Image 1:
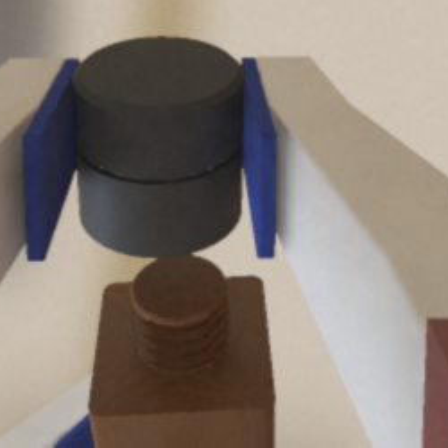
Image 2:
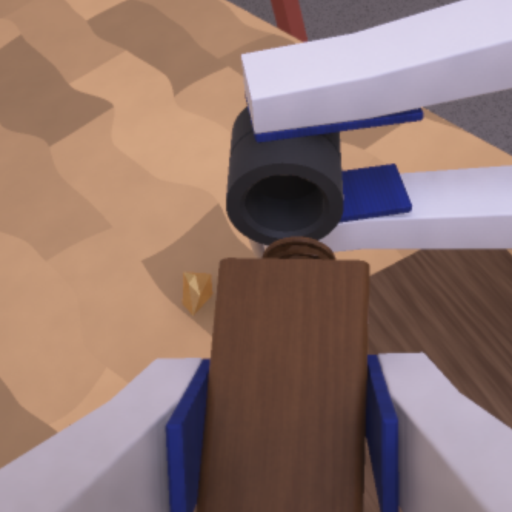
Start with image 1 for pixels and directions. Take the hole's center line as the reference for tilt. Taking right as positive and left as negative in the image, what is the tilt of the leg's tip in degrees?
-3°
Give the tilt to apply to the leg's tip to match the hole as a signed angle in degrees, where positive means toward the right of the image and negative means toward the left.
+3°
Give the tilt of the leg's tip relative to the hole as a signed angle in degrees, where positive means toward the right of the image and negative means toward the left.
-3°
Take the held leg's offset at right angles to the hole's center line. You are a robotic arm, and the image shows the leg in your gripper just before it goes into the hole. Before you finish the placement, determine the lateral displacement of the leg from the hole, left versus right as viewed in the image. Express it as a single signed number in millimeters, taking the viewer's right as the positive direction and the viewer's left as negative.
+2.6 mm
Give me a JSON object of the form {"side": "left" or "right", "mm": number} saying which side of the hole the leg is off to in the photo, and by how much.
{"side": "right", "mm": 2.6}
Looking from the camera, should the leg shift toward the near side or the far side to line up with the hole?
Far side
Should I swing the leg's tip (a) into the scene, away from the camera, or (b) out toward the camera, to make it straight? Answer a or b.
a
